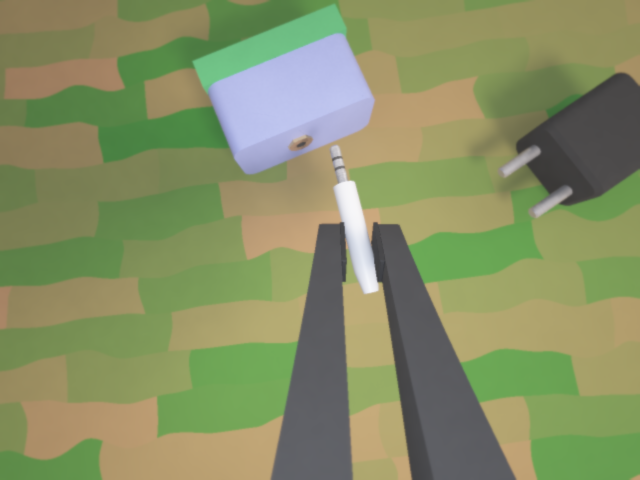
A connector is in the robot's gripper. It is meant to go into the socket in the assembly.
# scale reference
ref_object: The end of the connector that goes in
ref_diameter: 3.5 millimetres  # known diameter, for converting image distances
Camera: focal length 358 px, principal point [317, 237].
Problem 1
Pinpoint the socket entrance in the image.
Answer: [301, 144]
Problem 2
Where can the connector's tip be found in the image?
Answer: [334, 146]
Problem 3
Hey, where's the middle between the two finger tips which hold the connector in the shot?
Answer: [357, 232]
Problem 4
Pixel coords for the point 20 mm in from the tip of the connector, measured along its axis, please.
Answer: [348, 202]
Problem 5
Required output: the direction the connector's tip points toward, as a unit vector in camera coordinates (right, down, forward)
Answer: [-0.22, -0.96, 0.19]
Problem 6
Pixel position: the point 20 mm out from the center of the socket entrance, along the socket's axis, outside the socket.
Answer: [321, 191]
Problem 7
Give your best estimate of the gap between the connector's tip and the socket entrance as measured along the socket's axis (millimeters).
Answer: 12
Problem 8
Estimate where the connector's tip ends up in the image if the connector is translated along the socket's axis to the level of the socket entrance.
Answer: [320, 116]
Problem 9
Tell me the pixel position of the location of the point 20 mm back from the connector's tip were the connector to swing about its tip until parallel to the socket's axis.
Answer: [358, 200]
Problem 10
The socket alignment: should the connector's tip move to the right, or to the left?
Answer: left
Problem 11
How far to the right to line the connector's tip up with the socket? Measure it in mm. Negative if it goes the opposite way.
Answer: -10
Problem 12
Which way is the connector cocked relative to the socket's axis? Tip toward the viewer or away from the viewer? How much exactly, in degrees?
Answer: 5° away
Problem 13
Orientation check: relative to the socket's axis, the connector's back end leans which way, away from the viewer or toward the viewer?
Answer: toward
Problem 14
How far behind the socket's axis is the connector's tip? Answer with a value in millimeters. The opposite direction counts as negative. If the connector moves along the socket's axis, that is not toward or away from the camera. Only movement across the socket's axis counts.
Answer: -16
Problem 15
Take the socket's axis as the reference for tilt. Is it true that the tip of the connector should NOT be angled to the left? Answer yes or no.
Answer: no
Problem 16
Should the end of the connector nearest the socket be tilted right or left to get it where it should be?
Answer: left
